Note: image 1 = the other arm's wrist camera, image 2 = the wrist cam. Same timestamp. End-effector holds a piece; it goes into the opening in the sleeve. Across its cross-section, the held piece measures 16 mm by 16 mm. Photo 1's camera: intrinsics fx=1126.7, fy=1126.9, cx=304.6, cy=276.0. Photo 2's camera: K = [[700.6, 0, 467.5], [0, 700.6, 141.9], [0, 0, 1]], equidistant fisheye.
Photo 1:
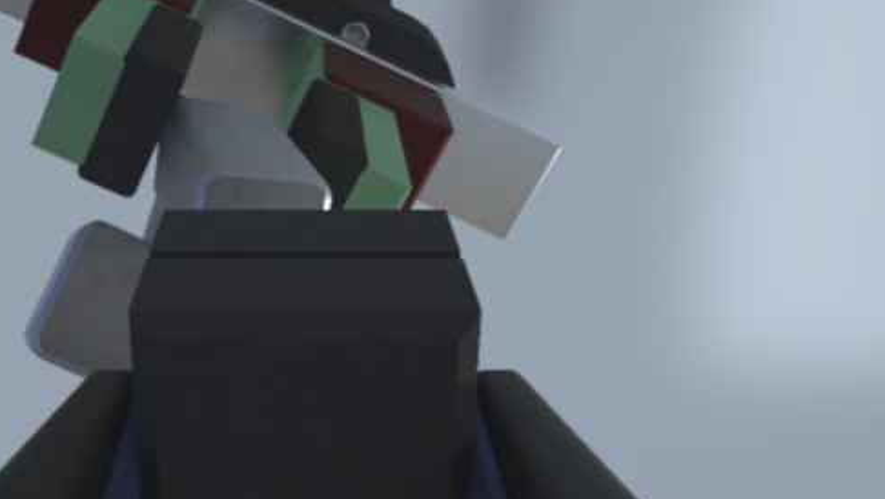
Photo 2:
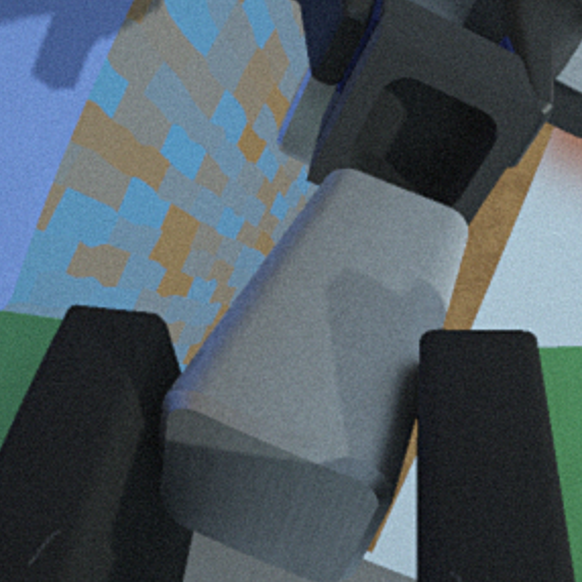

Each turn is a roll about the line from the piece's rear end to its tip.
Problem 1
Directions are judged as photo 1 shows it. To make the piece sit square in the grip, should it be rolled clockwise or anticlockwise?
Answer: Clockwise

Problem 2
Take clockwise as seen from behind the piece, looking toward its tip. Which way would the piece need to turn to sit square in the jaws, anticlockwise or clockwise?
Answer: Anticlockwise

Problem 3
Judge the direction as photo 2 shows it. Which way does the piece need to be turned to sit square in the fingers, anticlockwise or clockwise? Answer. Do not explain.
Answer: Anticlockwise

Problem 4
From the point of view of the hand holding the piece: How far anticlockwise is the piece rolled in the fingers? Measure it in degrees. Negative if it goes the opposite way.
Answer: -17
